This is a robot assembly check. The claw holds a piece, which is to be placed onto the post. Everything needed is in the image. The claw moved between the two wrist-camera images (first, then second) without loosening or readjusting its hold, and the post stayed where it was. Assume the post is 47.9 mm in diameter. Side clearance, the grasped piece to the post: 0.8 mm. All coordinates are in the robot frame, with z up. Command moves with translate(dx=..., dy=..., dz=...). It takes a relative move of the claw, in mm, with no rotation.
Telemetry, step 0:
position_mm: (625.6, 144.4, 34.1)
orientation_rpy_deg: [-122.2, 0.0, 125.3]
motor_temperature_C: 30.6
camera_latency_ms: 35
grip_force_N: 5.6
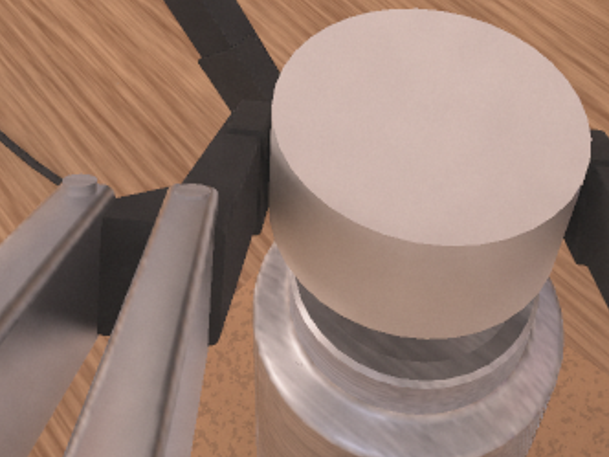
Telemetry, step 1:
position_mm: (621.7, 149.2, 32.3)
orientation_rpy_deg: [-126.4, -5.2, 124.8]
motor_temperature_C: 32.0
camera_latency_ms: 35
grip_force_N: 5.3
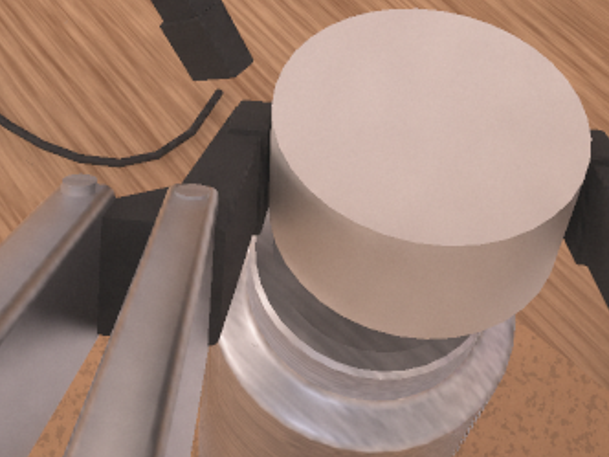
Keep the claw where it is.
translate(dx=0.0, dy=0.0, dz=0.0)

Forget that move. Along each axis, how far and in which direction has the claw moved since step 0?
(-3.9, 4.8, -1.8)
